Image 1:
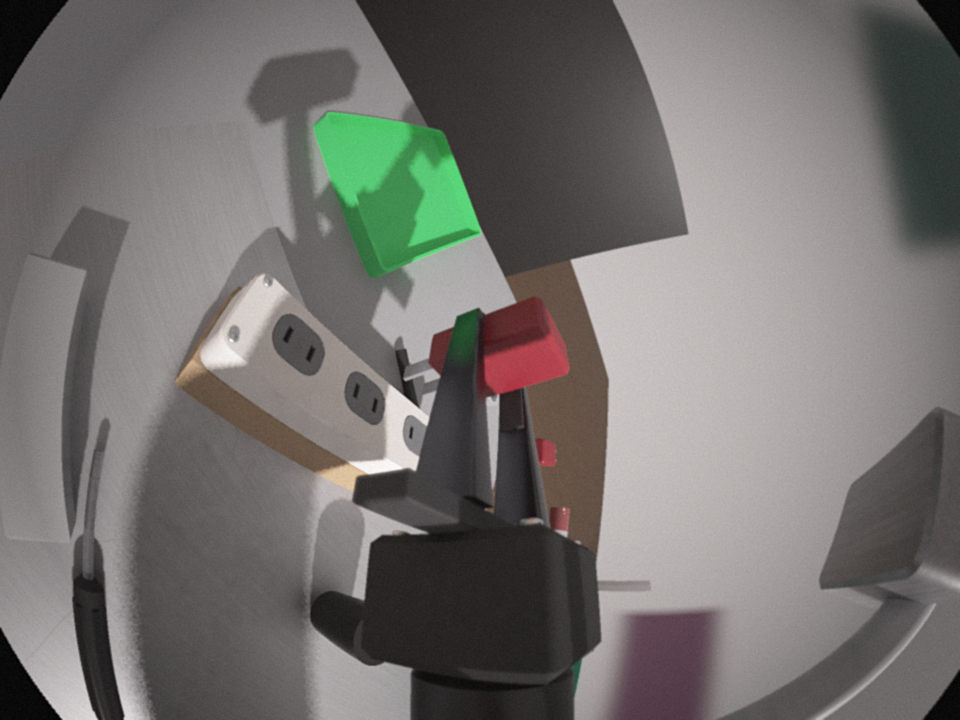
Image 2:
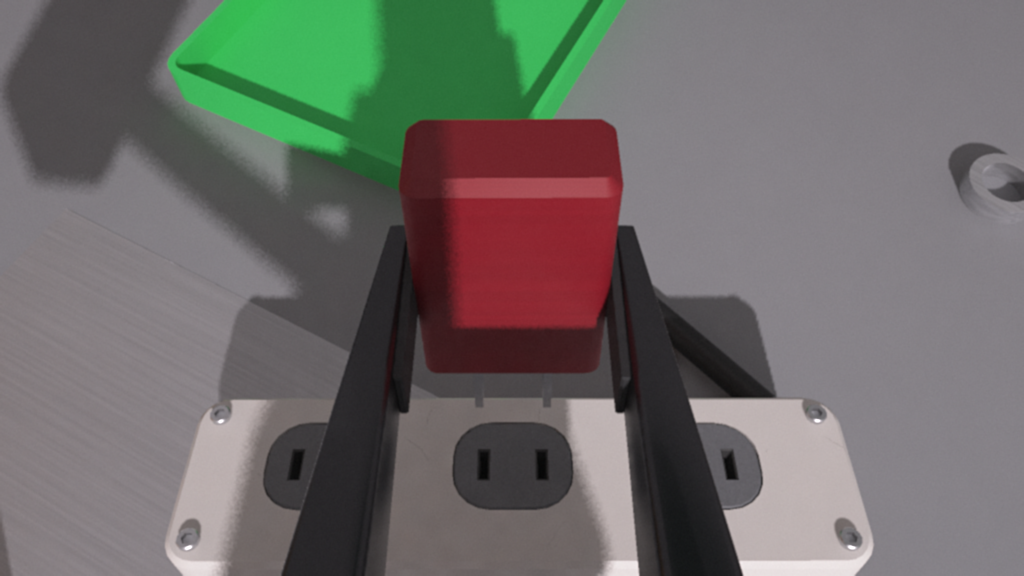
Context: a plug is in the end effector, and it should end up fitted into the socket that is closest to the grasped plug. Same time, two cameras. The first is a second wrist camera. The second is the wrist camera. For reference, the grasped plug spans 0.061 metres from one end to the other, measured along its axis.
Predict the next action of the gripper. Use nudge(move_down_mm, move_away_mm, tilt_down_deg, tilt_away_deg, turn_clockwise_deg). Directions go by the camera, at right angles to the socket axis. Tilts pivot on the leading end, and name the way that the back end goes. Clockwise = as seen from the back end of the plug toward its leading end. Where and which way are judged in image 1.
nudge(-0.1, -0.1, 0, 0, 0)
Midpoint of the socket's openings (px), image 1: [365, 398]
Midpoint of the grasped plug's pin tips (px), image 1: [414, 382]
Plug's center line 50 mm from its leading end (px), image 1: [527, 344]
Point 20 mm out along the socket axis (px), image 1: [398, 387]
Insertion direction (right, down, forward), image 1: [-0.89, 0.29, 0.35]
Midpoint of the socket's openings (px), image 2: [512, 464]
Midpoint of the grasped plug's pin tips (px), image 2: [513, 394]
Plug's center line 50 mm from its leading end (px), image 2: [511, 207]
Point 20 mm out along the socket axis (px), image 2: [512, 417]
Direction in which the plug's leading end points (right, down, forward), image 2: [0.01, 0.64, 0.77]
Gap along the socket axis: 28 mm
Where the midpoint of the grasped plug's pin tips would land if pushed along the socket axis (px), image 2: [513, 464]
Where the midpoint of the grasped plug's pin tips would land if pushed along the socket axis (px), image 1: [366, 398]

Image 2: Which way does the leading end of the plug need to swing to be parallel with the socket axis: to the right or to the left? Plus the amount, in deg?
0°

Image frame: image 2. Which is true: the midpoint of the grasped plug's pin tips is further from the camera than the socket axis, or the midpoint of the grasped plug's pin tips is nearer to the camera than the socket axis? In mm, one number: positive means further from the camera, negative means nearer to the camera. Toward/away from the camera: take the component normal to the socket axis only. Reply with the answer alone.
0
